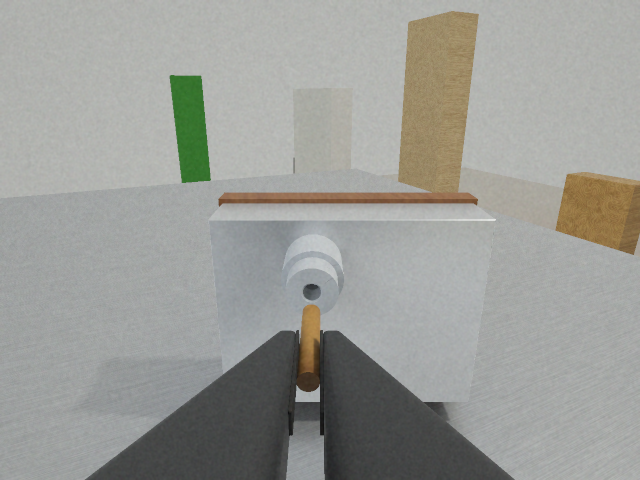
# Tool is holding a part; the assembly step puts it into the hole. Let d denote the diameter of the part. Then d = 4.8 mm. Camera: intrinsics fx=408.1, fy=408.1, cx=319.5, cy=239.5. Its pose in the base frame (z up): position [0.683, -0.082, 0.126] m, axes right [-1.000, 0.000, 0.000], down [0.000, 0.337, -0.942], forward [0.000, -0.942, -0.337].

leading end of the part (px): x=311, y=312
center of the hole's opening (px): x=312, y=293
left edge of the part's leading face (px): x=302, y=311
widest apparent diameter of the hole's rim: 18 px
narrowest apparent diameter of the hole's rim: 16 px
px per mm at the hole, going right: 3.4
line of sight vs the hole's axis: 27.1°
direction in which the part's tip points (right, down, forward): [0.00, -0.31, 0.95]
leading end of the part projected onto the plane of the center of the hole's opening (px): x=312, y=296

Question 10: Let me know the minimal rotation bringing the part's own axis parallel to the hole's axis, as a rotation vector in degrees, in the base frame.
[-1, 0, 0]

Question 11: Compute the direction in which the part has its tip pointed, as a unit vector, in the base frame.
[0.00, -1.00, -0.03]

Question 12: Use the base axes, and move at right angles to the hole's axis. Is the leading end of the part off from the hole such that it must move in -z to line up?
no

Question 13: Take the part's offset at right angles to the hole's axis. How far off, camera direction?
1.1 mm too far from the camera.

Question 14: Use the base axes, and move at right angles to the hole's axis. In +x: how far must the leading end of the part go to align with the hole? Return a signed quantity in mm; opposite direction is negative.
0.0
